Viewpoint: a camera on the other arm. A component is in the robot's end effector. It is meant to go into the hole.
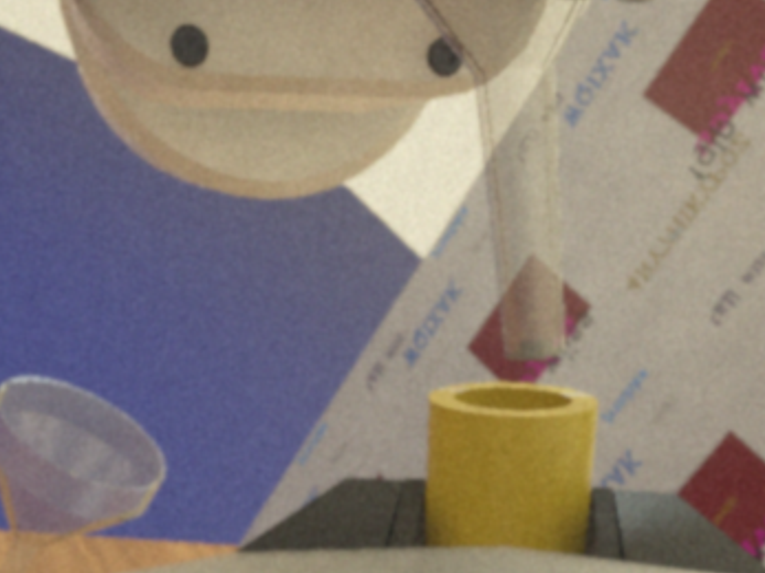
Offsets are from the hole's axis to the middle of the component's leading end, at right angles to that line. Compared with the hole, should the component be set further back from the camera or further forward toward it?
Further back
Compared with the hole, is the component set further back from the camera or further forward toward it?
Further forward
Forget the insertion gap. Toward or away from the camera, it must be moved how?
Away from the camera
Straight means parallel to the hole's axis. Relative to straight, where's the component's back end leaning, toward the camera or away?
It's leaning toward the camera.
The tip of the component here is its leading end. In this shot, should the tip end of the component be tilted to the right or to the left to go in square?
It should be tilted to the left.
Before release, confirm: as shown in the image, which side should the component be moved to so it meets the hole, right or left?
Left
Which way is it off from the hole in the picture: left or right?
Right
